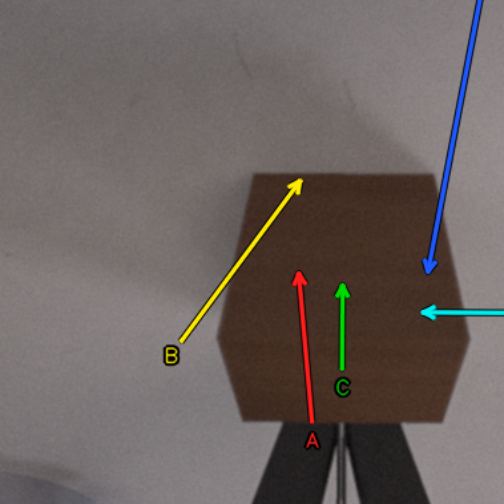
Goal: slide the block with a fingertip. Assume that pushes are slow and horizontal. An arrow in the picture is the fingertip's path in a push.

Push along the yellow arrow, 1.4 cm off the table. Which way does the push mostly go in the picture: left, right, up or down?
up

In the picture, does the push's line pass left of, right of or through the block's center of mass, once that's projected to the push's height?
Left of it

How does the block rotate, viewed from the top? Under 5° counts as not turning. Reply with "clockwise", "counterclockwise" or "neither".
clockwise
